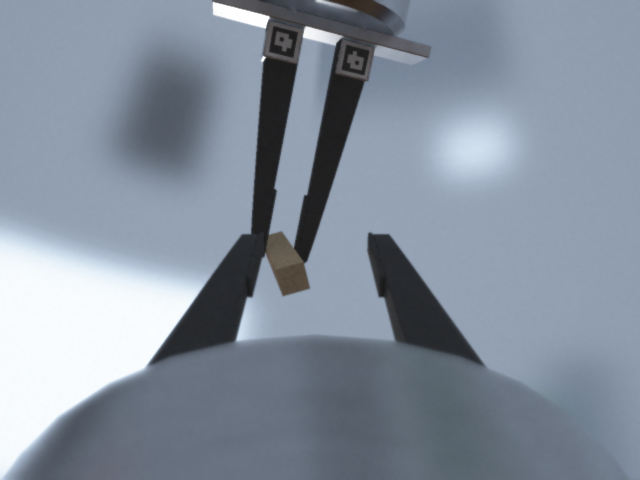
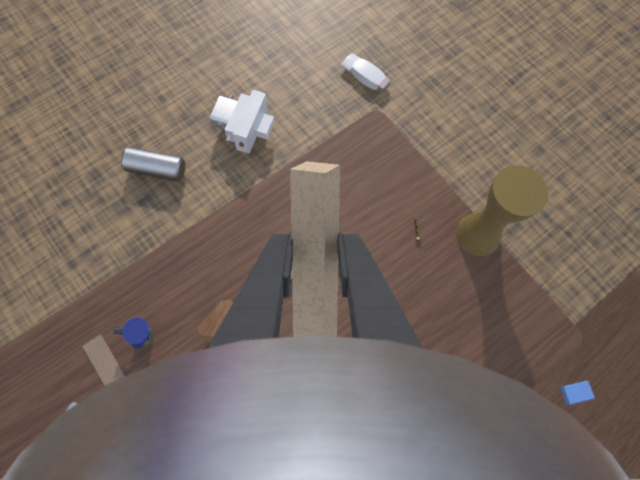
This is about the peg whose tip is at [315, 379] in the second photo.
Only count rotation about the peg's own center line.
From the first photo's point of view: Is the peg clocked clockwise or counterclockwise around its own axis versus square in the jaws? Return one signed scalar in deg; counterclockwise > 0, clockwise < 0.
25
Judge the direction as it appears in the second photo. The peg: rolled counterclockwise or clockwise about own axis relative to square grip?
Clockwise
